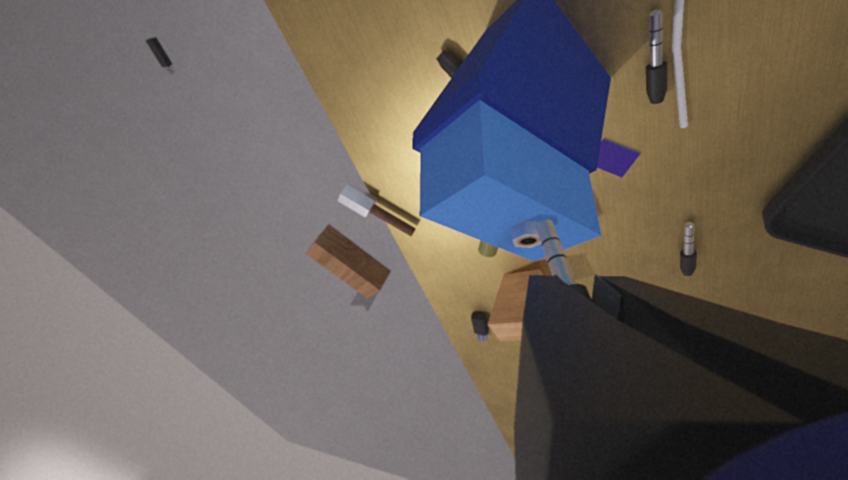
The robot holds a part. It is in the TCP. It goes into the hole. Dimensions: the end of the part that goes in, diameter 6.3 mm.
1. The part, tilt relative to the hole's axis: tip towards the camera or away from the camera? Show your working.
Tip at (543, 223)
20 mm back along its center line: (560, 267)
If it were straight, that would be at (550, 273)
The difference has a component of 3.4 px towards the camera
At about 1.06 px/mm, that's 3.4 / 1.06 = 3.2 mm
Its tail end leans asin(3.2 / 20) = 9° that way, so its tip points away from the camera
So: Away
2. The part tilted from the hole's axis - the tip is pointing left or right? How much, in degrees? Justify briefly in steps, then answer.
Tip at (543, 223)
20 mm back along its center line: (560, 267)
If it were straight, that would be at (550, 273)
The difference has a component of 10.4 px right
At about 3.03 px/mm, that's 10.4 / 3.03 = 3.4 mm
Its tail end leans asin(3.4 / 20) = 10° that way, so its tip points left
So: Left, 10 degrees
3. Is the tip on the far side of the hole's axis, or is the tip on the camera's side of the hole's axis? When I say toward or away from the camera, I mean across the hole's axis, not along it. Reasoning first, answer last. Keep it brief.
Tip at (543, 223), hole at (528, 241)
Gap along the axis ≈ 3.8 mm
Pushed straight in, it lands at (542, 214)
Its miss has a component of 24.7 px towards the camera
Scale that way ≈ 1.14 px/mm
Offset = 24.7 / 1.14 = 21.7 mm
So: Camera's side
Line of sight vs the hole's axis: 65 degrees
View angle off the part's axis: 54 degrees
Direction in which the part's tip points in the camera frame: [-0.11, -0.79, 0.60]
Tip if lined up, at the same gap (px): (529, 249)
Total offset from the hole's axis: 22.6 mm
